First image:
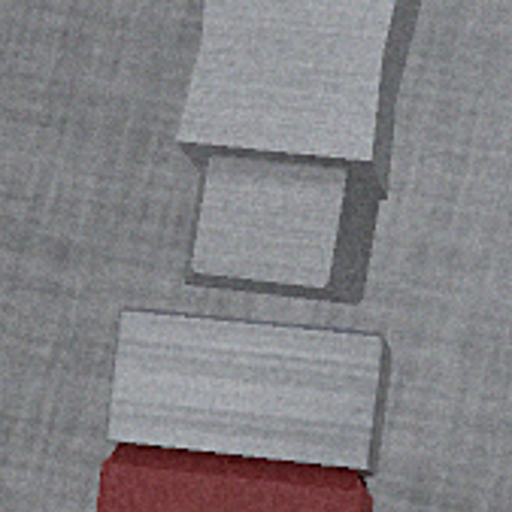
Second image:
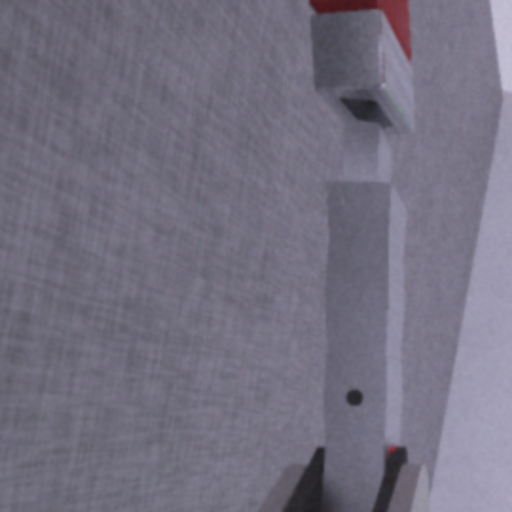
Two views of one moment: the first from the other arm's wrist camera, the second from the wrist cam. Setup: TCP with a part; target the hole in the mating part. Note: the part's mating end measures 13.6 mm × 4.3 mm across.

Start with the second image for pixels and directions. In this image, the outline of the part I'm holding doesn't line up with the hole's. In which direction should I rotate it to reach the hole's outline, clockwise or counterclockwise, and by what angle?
Counterclockwise, 4.3°.

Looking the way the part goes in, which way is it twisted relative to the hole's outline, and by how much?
Clockwise, 4.3°

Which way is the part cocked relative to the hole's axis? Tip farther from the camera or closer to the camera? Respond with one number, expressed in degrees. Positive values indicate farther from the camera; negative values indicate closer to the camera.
1.1

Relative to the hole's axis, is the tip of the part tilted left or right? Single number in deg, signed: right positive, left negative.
4.4

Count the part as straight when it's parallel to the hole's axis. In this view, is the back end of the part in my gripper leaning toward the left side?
Yes
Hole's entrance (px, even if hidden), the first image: [259, 328]
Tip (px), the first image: [264, 287]
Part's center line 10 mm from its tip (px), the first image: [288, 147]
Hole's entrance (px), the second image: [369, 114]
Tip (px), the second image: [370, 135]
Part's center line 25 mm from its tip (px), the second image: [367, 314]
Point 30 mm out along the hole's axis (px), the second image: [381, 329]
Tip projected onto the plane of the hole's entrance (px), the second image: [369, 114]
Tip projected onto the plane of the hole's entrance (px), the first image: [259, 328]

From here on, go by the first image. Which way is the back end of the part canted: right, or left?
It's canted right.

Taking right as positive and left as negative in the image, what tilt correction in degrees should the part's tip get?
2.8°
